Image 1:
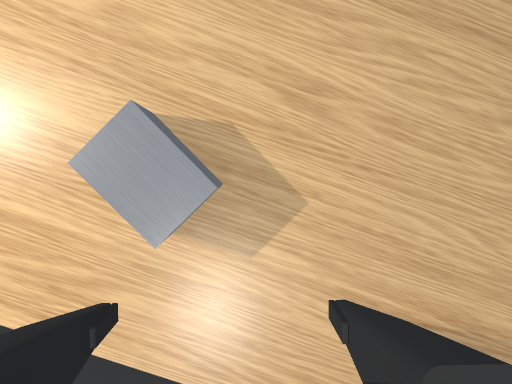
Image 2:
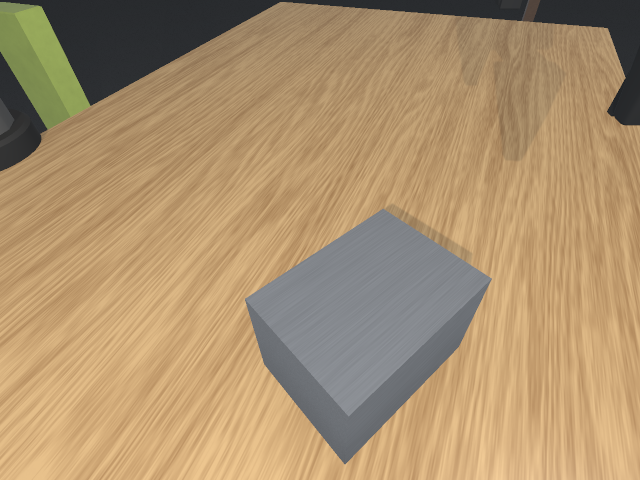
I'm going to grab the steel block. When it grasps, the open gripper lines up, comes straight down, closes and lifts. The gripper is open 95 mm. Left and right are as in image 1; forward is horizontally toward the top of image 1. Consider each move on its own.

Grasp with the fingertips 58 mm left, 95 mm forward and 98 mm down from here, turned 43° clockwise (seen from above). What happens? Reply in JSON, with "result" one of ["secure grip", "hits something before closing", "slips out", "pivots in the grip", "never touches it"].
{"result": "hits something before closing"}

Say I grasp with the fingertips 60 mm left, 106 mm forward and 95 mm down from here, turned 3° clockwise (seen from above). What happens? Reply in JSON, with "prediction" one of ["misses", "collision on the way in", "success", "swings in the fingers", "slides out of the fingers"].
{"prediction": "slides out of the fingers"}

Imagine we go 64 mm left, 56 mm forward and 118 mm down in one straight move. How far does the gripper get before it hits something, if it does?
About 128 mm
